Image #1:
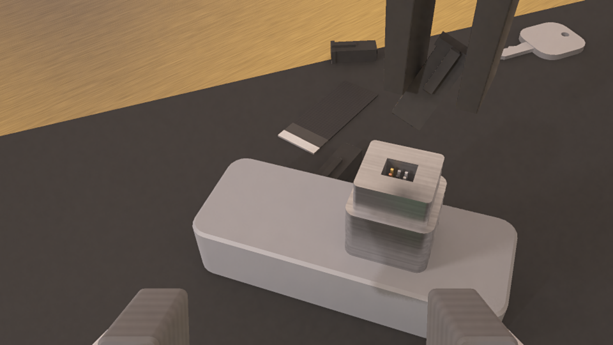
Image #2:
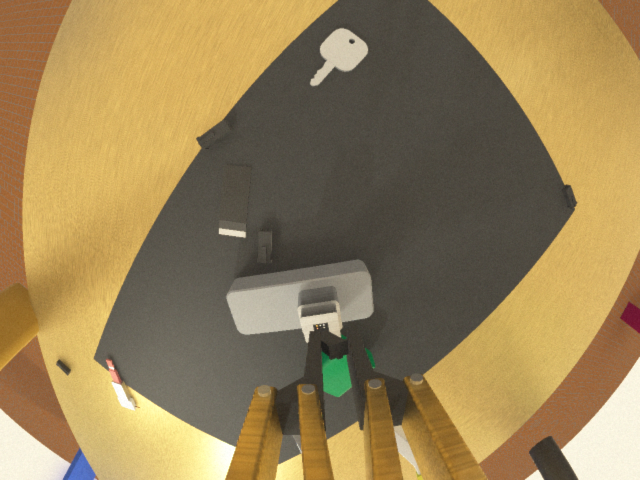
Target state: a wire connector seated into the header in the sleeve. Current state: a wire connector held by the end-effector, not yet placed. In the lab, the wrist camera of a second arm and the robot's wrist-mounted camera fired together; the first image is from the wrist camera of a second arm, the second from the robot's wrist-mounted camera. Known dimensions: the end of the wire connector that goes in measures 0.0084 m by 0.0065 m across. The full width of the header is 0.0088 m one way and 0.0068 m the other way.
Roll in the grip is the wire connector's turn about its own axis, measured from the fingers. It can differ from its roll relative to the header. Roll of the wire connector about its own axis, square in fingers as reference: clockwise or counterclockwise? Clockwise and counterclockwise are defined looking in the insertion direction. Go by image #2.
Counterclockwise
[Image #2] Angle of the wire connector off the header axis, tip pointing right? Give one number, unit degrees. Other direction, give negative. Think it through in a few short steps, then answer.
Tip at (320, 337)
20 mm back along its center line: (337, 348)
If it were straight, that would be at (322, 363)
The difference has a component of 16.3 px right
At about 2.16 px/mm, that's 16.3 / 2.16 = 7.5 mm
Its back end leans asin(7.5 / 20) = 22° that way, so its tip points left
Final answer: -22
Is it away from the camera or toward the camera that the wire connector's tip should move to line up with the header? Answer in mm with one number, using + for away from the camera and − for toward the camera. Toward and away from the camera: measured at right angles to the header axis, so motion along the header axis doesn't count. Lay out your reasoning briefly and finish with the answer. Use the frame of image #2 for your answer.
Image #2: tip at (320, 337), header at (321, 328)
Image #1: tip at (407, 117), header at (399, 169)
Let g be the gap along the axis, d the offset away from image #2's camera, and s the offset to the right in image #2
s ≈ -0.9 mm
In image #2 it looks 5.0 mm out along the axis: 0.6 g + 0.8 d = 5.0
In image #1 it looks 13.5 mm out along the axis: 0.71 g - 0.68 d - 0.18 s = 13.5
Solving: g = 14.4 mm, d = -4.6 mm
Final answer: 4.6
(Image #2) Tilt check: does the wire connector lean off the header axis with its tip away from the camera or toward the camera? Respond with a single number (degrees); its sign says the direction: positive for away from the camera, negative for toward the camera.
20
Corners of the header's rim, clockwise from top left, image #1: (387, 157), (418, 164), (412, 182), (380, 174)
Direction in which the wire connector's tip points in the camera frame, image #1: [-0.45, 0.71, 0.54]
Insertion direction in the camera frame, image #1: [0.04, 0.70, 0.71]
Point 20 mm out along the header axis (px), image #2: (322, 350)
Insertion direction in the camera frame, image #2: [-0.04, -0.32, 0.95]
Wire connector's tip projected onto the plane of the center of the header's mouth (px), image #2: (319, 322)
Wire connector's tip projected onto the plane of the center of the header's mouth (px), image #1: (402, 158)
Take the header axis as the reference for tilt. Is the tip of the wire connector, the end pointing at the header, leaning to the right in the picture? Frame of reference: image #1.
No
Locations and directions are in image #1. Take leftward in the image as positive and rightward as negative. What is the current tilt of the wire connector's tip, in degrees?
27°
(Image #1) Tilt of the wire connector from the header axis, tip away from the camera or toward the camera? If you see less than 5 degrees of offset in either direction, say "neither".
Toward
